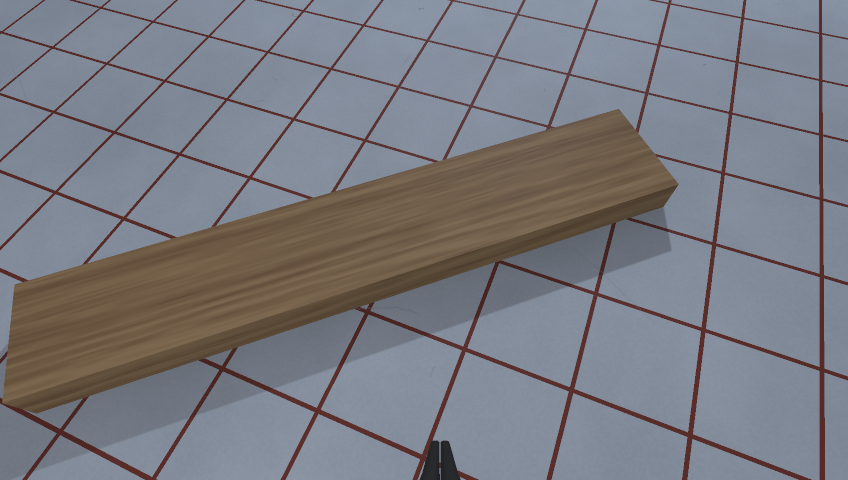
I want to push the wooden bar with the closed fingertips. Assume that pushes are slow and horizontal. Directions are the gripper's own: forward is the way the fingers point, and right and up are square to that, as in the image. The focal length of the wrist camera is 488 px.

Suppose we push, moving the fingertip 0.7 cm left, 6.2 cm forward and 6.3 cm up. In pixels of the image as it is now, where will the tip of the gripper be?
(417, 171)

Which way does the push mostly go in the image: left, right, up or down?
up

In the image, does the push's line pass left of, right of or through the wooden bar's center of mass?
Right of it

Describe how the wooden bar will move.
It slides, and turns counterclockwise by about 25° (seen from above).
